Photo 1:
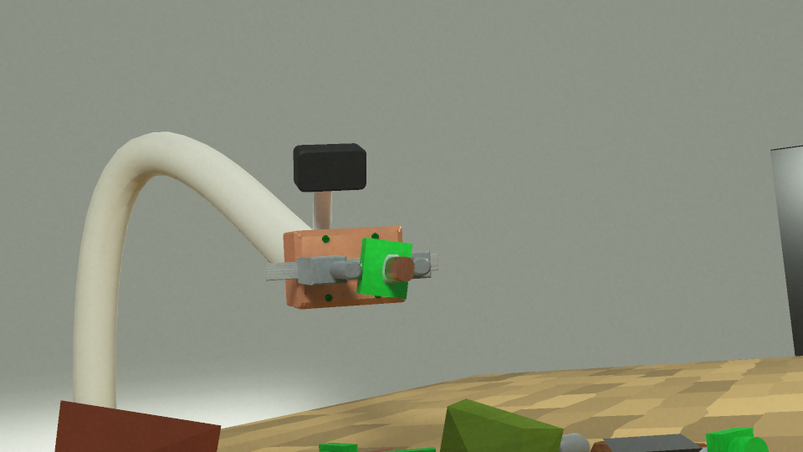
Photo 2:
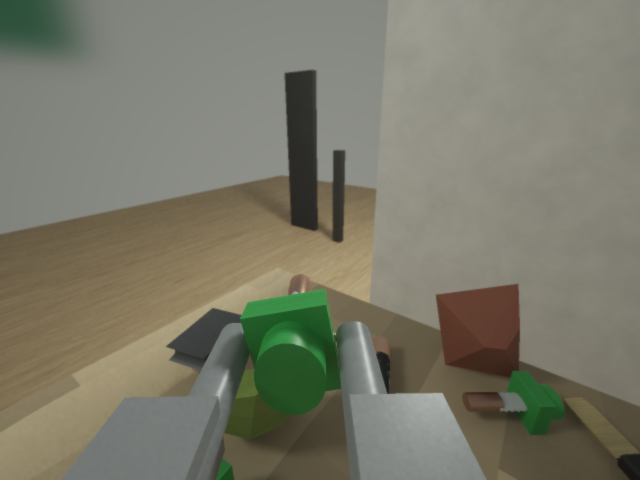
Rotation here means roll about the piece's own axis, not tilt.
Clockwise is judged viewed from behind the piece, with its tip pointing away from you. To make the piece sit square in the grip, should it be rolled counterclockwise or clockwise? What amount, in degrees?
Clockwise, 10 degrees

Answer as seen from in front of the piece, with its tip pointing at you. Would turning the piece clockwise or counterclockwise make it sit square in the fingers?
Counterclockwise

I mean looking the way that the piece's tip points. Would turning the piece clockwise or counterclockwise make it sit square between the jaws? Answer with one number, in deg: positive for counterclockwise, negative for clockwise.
-10
